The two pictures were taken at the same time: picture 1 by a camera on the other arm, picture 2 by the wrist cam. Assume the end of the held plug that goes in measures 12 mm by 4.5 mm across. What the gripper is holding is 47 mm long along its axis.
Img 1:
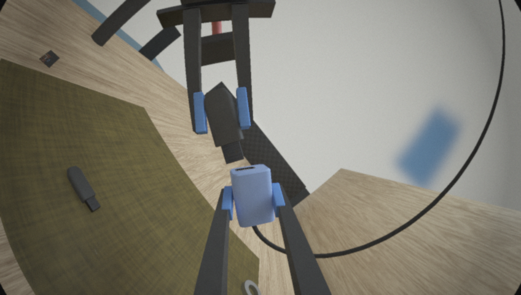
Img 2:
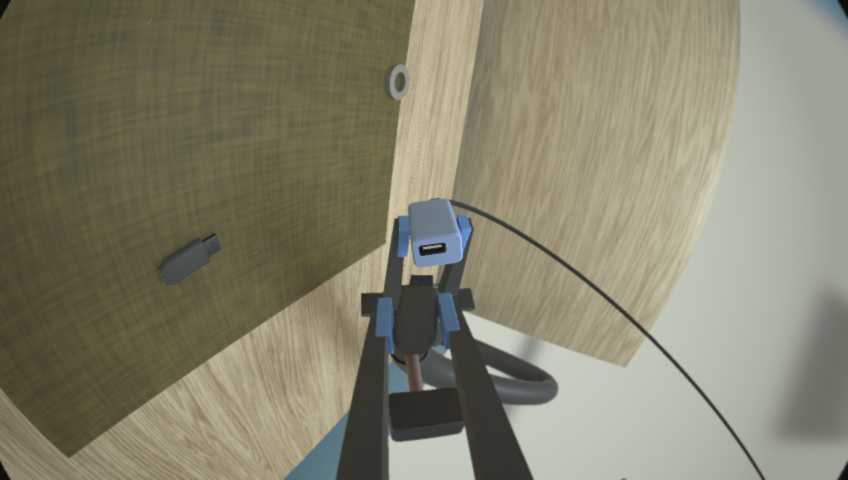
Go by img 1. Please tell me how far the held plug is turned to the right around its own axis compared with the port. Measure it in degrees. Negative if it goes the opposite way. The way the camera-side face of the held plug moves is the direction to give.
-4
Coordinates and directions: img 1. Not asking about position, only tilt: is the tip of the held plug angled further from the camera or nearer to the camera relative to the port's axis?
nearer
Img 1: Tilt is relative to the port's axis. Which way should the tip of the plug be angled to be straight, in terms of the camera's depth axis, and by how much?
Away from the camera, 4°
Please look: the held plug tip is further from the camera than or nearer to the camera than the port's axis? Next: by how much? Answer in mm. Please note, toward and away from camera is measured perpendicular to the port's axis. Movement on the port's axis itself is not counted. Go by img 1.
12.2 mm nearer
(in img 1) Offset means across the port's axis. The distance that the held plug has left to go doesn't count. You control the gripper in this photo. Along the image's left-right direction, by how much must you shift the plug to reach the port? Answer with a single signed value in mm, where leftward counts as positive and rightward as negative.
-6.1 mm
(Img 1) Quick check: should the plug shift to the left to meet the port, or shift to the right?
It should shift to the right.
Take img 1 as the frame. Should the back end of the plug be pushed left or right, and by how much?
Right, 10°
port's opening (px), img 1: (245, 168)
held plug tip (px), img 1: (235, 161)
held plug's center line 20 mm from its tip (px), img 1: (226, 131)
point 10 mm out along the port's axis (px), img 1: (243, 155)
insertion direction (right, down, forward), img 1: [0.10, 0.99, 0.13]
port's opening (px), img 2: (432, 249)
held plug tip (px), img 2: (422, 278)
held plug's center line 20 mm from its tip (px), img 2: (418, 304)
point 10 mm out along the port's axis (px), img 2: (434, 261)
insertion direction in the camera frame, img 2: [-0.08, -0.57, 0.82]
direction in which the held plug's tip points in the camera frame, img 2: [0.08, -0.52, 0.85]
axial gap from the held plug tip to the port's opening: 8.6 mm
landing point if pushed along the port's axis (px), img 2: (421, 267)
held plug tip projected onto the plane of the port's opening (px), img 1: (236, 174)
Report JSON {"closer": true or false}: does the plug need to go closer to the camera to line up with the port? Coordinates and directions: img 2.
{"closer": true}
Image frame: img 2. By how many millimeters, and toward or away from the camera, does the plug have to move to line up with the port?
11.3 mm toward the camera.
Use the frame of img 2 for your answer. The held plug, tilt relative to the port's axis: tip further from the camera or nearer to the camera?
further
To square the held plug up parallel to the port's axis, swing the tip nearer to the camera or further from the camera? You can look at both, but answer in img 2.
nearer
